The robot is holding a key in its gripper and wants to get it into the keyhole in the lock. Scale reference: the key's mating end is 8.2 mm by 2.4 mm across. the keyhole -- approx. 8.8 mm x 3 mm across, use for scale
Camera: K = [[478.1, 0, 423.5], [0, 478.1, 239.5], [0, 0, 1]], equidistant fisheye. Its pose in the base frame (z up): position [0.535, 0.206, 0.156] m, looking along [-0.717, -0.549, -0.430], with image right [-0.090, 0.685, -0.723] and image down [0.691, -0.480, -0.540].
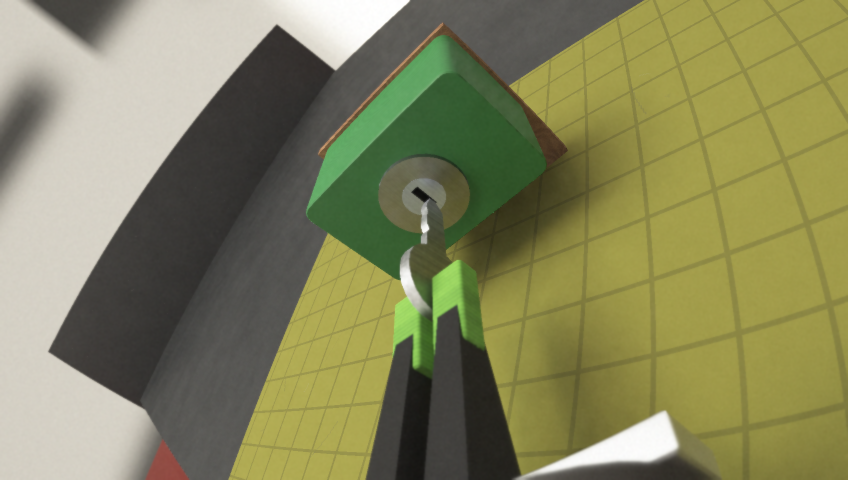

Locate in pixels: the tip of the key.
[429, 202]
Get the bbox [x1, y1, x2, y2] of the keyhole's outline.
[410, 186, 437, 207]
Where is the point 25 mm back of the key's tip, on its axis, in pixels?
[434, 264]
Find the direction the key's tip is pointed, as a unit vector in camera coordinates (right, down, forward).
[-0.04, -0.73, 0.68]
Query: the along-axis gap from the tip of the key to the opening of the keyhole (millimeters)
6.0 mm
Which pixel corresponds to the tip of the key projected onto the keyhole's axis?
[424, 207]
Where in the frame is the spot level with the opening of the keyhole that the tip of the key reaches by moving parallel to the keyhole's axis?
[429, 192]
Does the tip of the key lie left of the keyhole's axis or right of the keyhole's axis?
right
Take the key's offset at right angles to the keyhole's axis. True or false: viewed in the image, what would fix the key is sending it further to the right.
False
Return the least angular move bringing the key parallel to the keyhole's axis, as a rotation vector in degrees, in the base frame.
[1, -7, 5]
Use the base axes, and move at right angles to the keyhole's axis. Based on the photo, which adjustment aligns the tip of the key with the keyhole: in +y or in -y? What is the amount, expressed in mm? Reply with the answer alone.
-y, 2.6 mm
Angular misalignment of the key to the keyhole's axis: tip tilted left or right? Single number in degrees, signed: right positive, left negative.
-2
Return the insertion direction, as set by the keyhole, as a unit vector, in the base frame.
[-0.99, -0.13, 0.00]
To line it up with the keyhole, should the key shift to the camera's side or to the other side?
the other side
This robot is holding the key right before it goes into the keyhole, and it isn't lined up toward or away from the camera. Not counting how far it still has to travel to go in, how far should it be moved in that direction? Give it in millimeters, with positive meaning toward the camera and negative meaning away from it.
-1.8 mm
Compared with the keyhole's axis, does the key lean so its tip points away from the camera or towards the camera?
towards
